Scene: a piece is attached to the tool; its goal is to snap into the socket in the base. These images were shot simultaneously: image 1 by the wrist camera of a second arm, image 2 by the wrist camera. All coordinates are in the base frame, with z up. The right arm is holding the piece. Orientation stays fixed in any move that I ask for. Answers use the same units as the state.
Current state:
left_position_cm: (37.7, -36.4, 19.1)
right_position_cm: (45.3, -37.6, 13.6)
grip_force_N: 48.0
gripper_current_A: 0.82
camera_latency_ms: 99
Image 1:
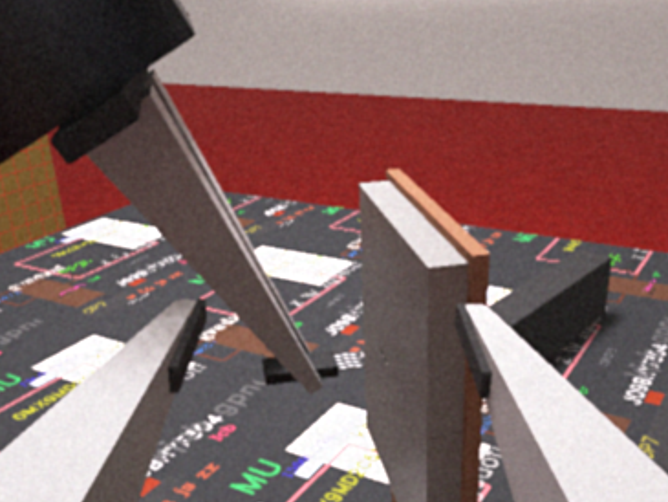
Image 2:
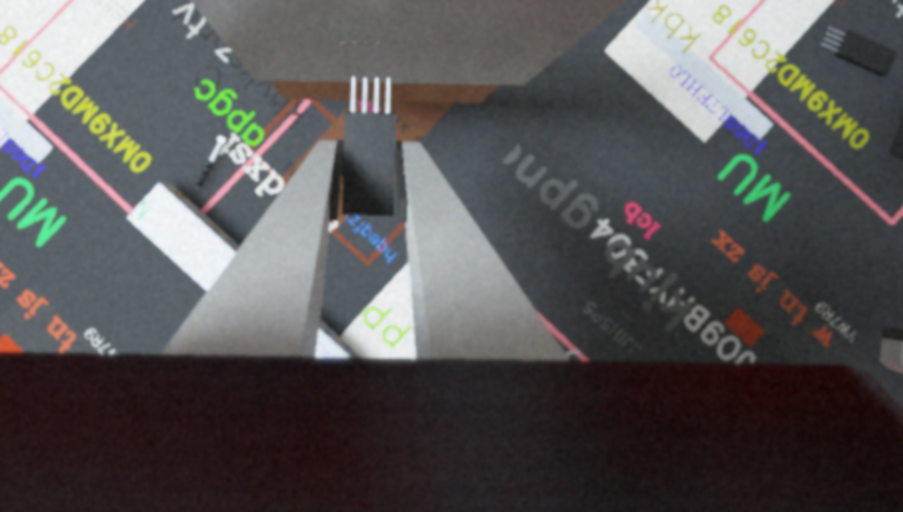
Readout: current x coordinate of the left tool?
37.7 cm
